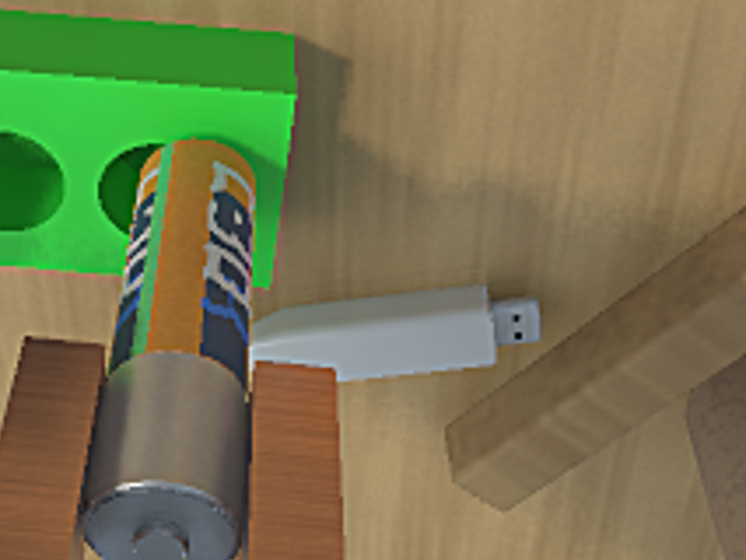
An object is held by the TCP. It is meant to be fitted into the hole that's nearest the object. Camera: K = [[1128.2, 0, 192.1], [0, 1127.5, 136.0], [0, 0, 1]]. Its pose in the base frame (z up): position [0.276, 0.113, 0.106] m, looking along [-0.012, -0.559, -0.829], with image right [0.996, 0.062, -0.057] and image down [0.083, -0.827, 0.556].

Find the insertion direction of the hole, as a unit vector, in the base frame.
[0.00, 0.00, -1.00]
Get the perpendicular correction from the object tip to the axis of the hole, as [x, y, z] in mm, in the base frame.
[-4.6, -3.4, 0.0]
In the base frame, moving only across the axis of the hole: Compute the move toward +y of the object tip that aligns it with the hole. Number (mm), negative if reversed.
-3.4
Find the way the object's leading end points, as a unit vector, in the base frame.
[0.01, 0.04, -1.00]
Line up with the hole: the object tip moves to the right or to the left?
Left
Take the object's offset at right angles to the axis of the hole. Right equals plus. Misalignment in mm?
4.5 mm
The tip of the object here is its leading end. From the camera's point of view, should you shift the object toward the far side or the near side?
The far side
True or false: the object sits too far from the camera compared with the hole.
False
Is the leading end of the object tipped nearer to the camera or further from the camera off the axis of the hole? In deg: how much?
Nearer, 2.2 degrees
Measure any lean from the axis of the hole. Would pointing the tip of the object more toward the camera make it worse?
Yes
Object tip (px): (197, 183)
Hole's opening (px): (160, 195)
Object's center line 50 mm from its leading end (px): (161, 536)
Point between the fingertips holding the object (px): (175, 396)
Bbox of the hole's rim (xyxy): [98, 143, 222, 244]
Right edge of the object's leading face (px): (254, 190)
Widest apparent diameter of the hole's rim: 125 px
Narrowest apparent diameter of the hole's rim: 99 px
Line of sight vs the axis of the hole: 37.2 degrees
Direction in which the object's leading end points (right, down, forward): [0.07, -0.59, 0.81]
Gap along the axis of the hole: 1.5 mm
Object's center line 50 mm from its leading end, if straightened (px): (167, 523)
